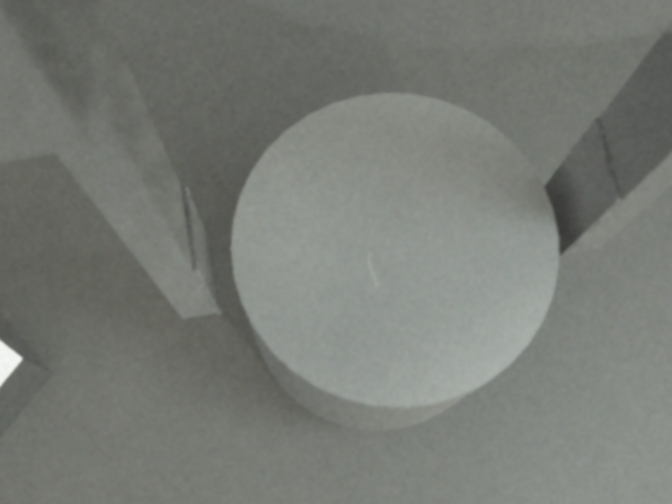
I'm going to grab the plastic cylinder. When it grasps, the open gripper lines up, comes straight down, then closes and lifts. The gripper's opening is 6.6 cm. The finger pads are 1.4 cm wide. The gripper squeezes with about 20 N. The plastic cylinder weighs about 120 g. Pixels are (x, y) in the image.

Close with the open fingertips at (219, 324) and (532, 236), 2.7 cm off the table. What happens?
It's held firmly, and lifts cleanly.
